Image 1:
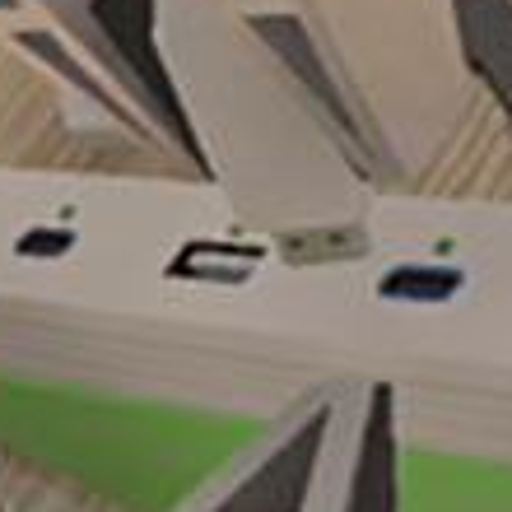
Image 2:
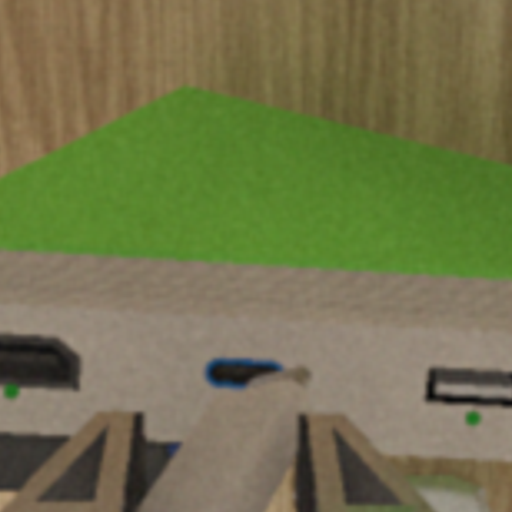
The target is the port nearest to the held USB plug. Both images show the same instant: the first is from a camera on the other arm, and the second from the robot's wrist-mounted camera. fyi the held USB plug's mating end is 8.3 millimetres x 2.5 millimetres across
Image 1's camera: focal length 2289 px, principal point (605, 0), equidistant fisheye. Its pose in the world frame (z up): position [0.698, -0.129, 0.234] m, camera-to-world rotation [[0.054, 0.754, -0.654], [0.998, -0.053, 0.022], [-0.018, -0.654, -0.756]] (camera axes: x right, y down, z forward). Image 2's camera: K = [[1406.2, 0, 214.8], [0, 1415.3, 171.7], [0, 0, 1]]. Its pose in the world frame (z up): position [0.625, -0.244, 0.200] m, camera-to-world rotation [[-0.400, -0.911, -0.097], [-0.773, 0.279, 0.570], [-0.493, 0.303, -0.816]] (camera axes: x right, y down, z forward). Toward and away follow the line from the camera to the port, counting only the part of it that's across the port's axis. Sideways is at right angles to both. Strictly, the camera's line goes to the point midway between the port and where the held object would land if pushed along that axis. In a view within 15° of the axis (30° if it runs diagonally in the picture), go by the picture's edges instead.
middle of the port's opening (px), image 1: (420, 283)
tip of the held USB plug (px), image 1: (327, 254)
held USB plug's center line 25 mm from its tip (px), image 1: (246, 57)
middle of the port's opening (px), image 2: (245, 374)
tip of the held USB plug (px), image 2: (280, 380)
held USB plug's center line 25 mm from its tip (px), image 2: (209, 498)
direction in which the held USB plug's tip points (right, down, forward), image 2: [0.33, -0.34, 0.88]
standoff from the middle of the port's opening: 7.3 mm
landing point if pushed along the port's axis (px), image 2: (278, 349)
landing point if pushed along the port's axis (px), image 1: (369, 309)
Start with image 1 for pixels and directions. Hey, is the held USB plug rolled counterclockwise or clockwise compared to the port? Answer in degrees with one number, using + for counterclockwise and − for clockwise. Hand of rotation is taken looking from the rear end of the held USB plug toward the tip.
29
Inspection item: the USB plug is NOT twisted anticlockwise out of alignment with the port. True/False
False
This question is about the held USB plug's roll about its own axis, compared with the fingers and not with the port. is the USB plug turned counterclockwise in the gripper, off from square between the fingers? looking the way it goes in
yes
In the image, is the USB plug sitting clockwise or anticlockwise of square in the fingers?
anticlockwise
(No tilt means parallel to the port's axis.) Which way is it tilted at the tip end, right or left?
left
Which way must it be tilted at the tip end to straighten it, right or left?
right
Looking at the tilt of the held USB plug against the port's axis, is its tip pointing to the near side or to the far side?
far side
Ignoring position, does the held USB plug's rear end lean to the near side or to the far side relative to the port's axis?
near side
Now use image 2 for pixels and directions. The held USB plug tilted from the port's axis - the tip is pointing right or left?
right
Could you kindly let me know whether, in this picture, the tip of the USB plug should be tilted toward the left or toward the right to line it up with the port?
The tip should be tilted toward the left.
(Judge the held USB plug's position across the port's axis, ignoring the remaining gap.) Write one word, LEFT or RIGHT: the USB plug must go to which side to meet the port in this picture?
LEFT
